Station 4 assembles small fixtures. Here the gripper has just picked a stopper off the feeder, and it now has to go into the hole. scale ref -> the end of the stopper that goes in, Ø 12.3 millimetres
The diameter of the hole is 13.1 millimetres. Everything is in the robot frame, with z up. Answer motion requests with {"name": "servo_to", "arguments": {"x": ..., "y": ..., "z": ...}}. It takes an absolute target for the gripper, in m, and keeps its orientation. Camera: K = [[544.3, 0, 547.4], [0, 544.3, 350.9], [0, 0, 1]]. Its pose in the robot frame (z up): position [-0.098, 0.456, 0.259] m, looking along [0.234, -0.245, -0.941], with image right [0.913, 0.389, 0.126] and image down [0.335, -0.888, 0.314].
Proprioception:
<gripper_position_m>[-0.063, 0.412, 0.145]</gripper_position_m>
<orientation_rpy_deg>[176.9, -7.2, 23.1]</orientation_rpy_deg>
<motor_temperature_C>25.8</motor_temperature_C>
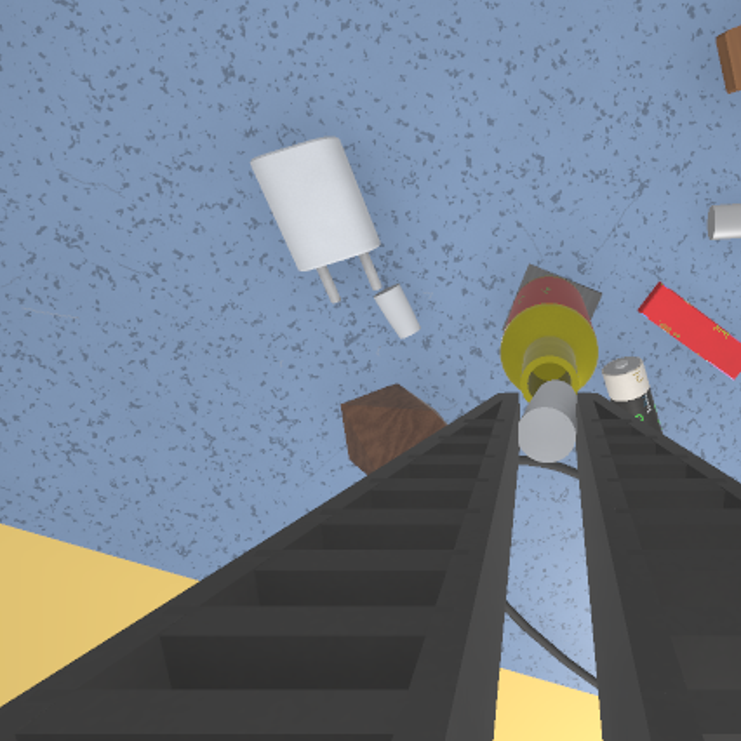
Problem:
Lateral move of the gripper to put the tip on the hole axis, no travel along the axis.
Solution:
{"name": "servo_to", "arguments": {"x": -0.064, "y": 0.409, "z": 0.145}}
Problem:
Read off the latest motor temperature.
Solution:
25.8 C
